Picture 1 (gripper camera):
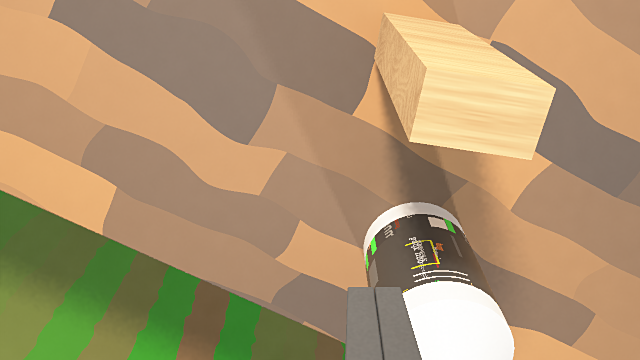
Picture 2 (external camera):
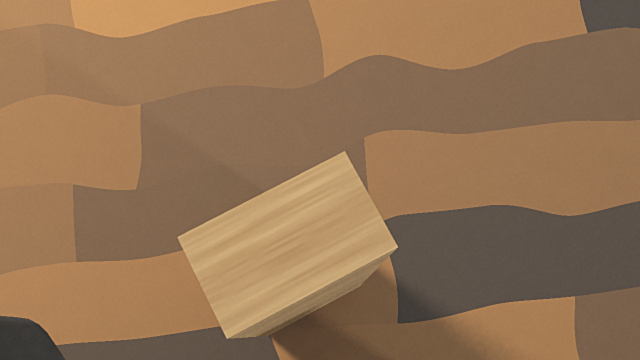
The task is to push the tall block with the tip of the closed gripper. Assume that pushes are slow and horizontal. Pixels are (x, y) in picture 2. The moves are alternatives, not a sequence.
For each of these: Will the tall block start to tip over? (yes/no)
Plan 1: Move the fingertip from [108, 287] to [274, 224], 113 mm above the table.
yes
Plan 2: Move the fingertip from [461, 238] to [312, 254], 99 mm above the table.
yes
